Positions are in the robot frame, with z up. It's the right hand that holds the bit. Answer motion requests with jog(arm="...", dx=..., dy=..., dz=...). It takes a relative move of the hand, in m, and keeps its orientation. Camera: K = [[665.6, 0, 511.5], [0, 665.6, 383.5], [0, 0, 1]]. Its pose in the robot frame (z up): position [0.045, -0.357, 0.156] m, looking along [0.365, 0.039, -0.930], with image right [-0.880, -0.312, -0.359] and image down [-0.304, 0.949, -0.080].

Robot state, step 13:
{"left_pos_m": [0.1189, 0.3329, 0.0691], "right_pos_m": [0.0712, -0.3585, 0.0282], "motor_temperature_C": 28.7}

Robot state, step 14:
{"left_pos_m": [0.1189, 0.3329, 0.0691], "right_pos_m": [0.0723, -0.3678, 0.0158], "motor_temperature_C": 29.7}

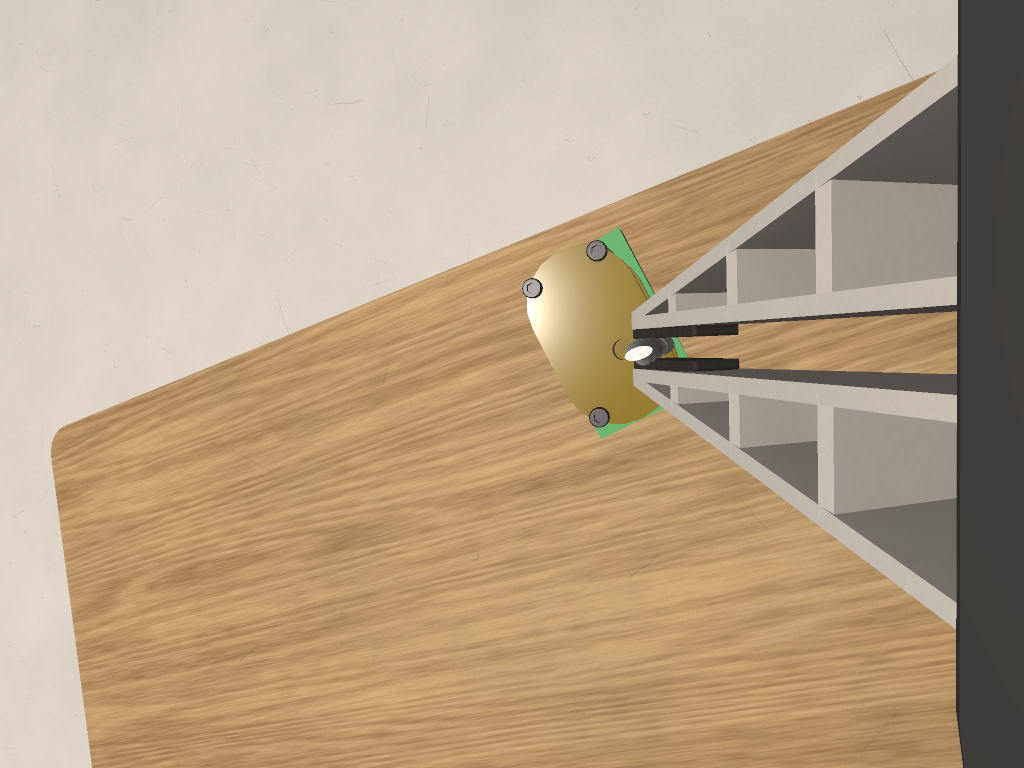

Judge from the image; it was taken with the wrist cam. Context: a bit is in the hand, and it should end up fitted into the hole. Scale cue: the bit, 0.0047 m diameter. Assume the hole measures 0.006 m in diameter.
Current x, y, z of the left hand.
[0.1189, 0.3329, 0.0691]

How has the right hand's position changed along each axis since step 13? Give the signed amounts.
[0.0011, -0.0093, -0.0124]

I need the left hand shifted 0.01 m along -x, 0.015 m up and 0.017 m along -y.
jog(arm="left", dx=-0.0100, dy=-0.0170, dz=0.0150)

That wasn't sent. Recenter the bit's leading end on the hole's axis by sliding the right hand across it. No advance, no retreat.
jog(arm="right", dx=0.0105, dy=0.0046, dz=0.0007)
